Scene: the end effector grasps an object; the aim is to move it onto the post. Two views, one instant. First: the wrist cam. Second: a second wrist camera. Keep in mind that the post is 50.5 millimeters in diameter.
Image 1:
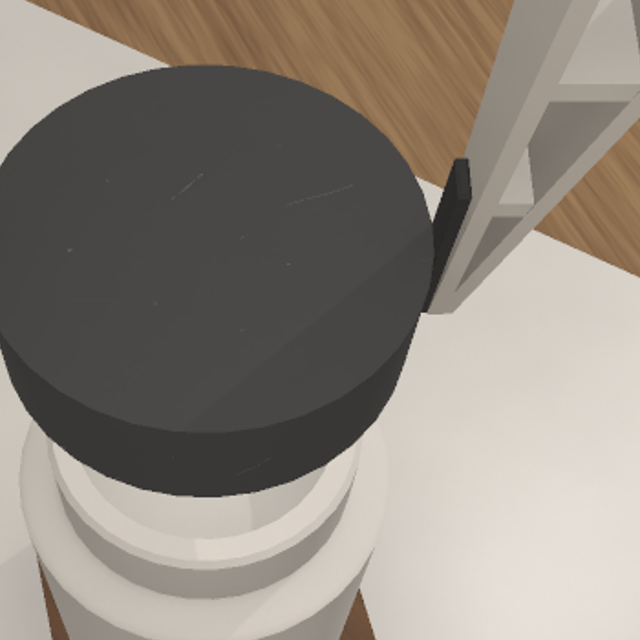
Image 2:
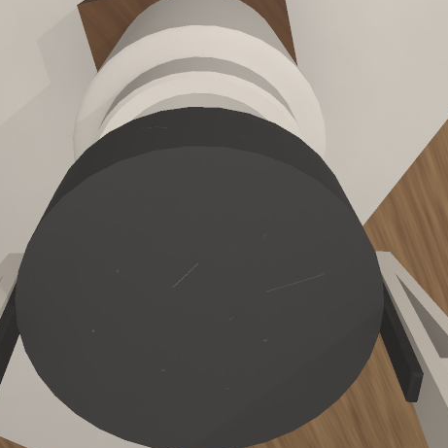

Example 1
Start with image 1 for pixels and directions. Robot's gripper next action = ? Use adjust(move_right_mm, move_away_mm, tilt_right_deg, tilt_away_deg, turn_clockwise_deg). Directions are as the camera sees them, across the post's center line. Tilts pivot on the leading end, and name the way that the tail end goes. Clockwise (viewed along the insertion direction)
adjust(0.0, 0.1, 0, 0, 0)
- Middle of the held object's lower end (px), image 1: (204, 315)
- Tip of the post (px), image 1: (204, 419)
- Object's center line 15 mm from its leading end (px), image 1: (204, 240)
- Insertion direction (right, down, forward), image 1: [0.00, 0.40, 0.92]
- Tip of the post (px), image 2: (199, 180)
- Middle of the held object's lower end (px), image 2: (200, 251)
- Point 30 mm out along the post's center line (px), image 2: (199, 258)
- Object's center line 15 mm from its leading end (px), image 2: (200, 308)
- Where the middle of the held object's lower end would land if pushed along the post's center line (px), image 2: (199, 181)
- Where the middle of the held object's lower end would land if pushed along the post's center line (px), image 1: (204, 419)
